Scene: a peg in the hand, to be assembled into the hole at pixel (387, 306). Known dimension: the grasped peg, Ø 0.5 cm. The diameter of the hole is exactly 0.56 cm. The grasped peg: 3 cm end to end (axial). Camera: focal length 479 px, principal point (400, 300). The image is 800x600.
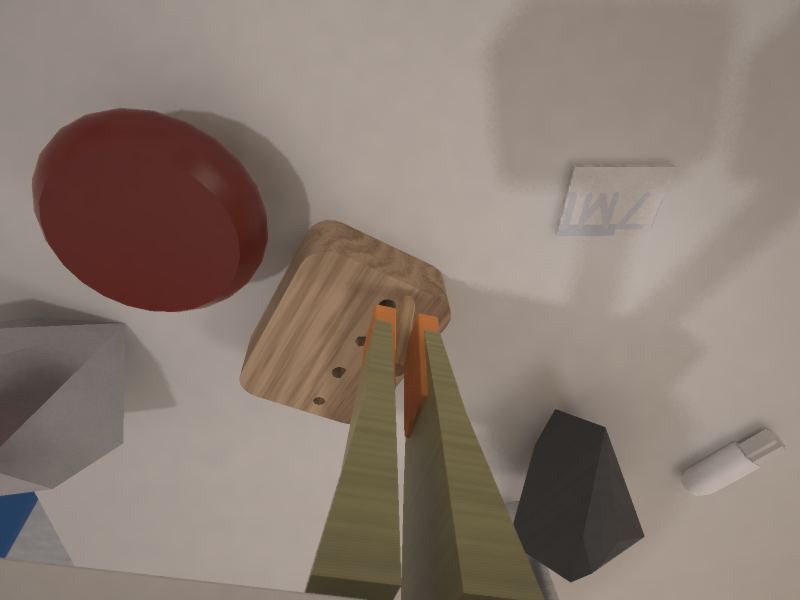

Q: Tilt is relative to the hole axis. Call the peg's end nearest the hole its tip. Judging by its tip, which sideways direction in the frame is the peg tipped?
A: Right

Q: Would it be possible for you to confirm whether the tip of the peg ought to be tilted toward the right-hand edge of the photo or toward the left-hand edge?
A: It ought to be tilted toward the left-hand edge.

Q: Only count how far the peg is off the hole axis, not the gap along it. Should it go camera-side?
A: No.

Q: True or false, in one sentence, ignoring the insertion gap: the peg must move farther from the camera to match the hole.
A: True, it must move farther from the camera.

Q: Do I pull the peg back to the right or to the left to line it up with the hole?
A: left
